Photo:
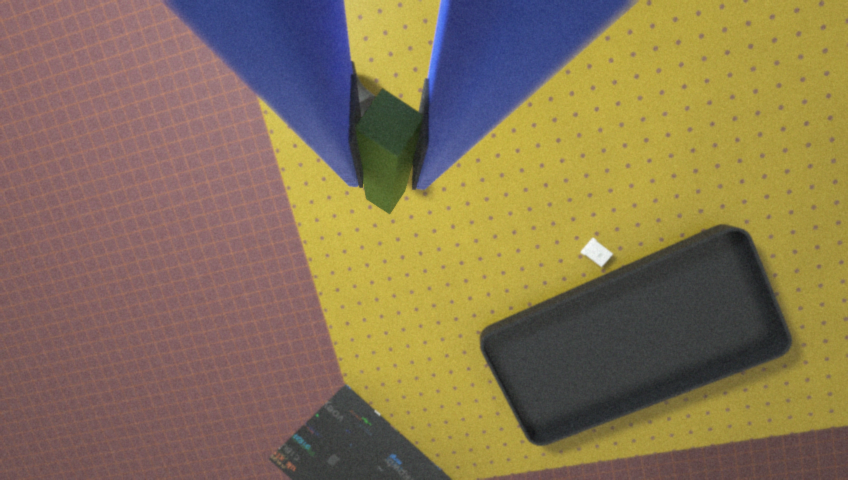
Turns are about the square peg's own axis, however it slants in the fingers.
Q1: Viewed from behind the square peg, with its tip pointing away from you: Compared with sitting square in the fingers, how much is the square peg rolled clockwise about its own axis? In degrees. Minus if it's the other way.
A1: 32

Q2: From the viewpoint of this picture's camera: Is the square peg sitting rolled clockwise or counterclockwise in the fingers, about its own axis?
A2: clockwise
